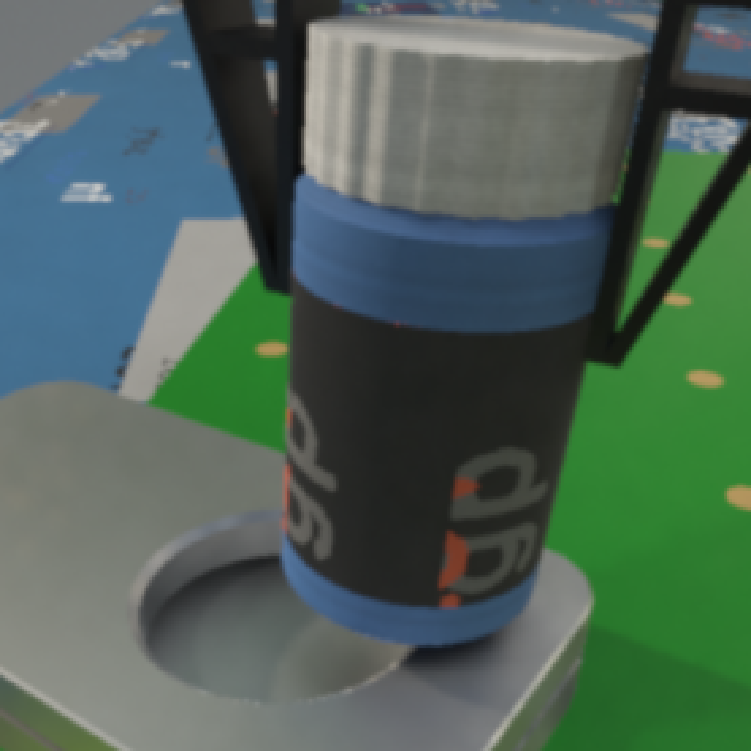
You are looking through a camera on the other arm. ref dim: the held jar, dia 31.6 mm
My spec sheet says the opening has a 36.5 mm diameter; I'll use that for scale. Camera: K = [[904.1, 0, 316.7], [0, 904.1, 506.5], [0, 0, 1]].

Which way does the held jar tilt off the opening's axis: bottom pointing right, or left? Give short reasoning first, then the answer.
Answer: Bottom at [406, 571]
50 mm back along its center line: [460, 160]
If it were straight, that would be at [427, 159]
The difference has a component of 32.9 px right
At about 10.42 px/mm, that's 32.9 / 10.42 = 3.2 mm
Its rear end leans asin(3.2 / 50) = 4° that way, so its bottom points left
=> Left
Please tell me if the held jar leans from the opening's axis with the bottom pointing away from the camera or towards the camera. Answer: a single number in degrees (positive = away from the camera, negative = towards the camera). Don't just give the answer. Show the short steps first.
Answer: If it were straight, the held jar would be seen about 53° from end-on
It's seen about 53° from end-on
Its rear end leans 53 - 53 = 0°
=> 0
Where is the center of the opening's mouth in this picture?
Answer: [280, 592]
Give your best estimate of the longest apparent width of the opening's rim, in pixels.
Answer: 285 px
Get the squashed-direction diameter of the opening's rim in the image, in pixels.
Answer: 181 px
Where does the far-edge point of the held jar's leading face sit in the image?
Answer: [400, 511]
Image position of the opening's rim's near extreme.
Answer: [271, 695]
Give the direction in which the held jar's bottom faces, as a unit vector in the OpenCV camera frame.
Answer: [-0.05, 0.83, 0.55]
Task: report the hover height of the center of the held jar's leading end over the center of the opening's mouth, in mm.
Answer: 3.0 mm
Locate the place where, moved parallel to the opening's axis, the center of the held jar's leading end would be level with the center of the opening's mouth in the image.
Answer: [405, 590]
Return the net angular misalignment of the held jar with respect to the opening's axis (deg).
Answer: 4°
